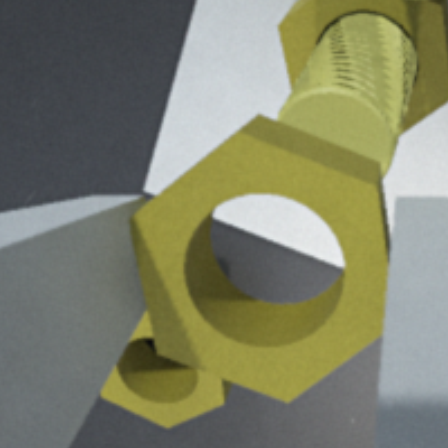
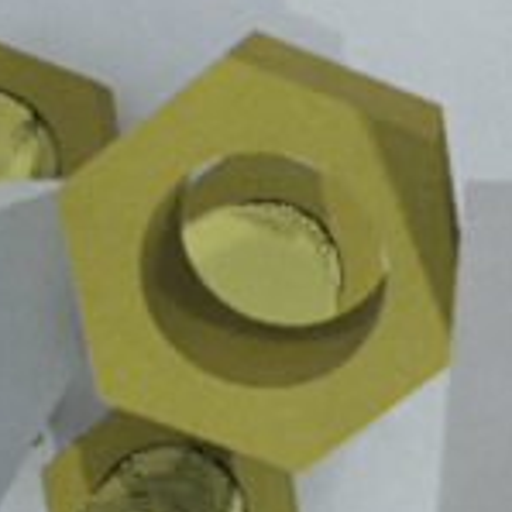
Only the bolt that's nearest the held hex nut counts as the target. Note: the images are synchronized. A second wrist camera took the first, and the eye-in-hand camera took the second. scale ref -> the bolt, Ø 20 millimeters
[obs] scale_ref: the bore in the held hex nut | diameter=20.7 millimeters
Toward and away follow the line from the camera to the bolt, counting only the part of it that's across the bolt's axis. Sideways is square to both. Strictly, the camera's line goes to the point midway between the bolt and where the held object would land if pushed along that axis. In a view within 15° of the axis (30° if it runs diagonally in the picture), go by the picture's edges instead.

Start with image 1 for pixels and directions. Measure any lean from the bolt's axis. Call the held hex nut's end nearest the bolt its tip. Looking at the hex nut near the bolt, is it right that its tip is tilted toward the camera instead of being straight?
No

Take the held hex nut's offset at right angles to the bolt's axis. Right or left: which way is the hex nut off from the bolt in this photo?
It's off to the left.

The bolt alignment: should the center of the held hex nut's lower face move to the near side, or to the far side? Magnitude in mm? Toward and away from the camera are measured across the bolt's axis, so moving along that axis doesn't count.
Near side, 10 mm

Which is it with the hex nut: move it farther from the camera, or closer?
Move it closer to the camera, 10 mm.

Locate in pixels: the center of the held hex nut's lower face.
(281, 237)

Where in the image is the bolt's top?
(332, 147)

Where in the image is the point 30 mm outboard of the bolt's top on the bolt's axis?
(295, 241)

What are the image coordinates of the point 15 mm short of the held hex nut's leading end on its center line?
(266, 268)

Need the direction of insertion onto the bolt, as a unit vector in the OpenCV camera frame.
[0.09, -0.49, 0.86]

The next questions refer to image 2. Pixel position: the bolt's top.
(243, 296)

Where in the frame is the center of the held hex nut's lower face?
(289, 222)

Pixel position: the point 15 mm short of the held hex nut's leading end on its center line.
(266, 266)

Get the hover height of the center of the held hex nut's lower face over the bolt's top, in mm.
15 mm

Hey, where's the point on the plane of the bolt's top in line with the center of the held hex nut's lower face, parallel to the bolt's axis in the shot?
(295, 219)

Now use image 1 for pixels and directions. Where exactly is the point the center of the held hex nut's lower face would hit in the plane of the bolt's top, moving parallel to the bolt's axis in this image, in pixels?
(300, 192)

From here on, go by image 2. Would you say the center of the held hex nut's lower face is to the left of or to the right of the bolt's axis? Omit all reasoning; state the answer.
Right

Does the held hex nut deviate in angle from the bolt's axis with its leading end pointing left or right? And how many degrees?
Right, 5.1°

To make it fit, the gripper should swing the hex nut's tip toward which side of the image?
Left

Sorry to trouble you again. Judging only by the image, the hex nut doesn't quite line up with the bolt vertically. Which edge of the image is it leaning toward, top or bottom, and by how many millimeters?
Top, 8 mm
